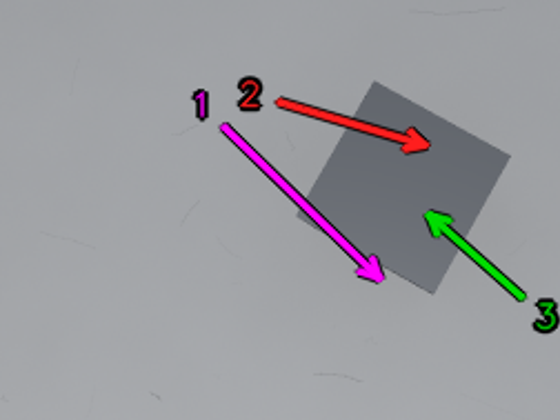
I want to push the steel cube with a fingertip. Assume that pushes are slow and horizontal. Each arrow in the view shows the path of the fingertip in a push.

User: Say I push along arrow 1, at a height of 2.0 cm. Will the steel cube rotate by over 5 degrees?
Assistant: Yes
